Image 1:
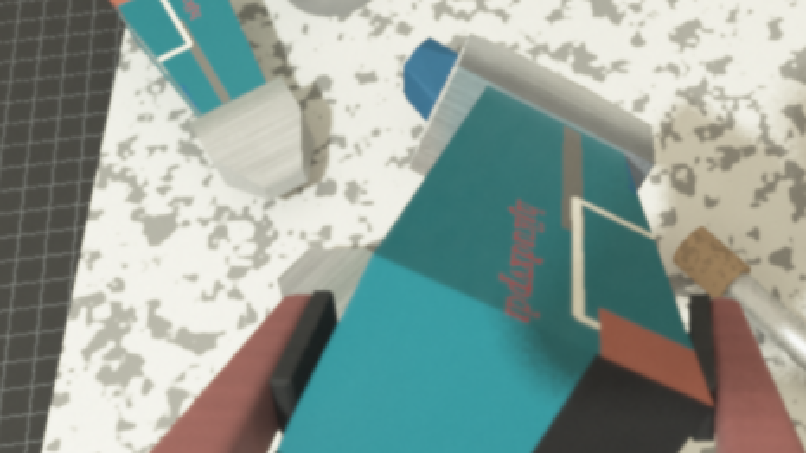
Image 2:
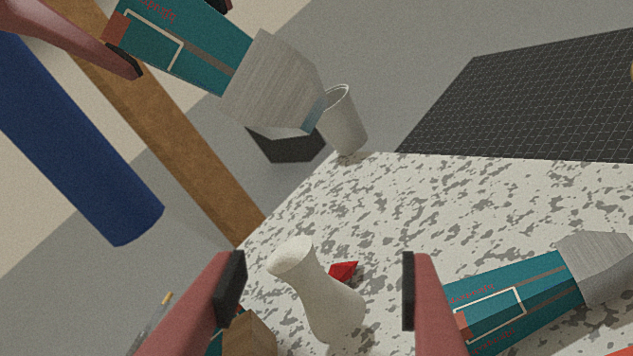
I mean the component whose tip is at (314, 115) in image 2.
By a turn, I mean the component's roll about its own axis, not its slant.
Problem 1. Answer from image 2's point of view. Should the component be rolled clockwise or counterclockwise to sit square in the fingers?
clockwise
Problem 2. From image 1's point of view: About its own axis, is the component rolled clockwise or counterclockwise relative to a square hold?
clockwise
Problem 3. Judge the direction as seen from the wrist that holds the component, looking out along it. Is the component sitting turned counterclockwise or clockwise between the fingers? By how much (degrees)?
29.1° clockwise
